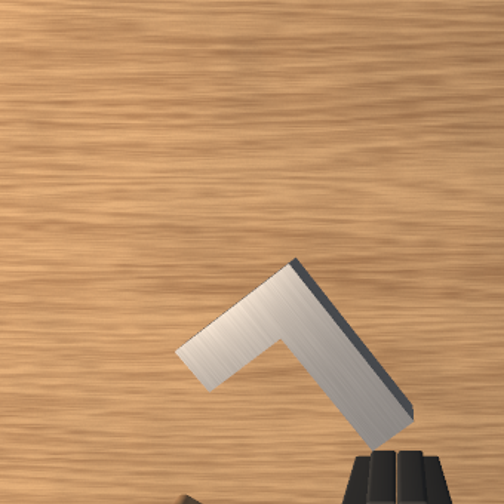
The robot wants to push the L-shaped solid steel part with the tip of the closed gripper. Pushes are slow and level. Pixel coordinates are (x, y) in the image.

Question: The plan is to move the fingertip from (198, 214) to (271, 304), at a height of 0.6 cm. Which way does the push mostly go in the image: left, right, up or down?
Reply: down

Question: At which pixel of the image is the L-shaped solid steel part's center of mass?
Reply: (302, 349)

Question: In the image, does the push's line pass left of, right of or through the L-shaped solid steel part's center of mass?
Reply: Through it

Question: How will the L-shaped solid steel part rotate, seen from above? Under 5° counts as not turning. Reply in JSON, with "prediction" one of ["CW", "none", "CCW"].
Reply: {"prediction": "none"}
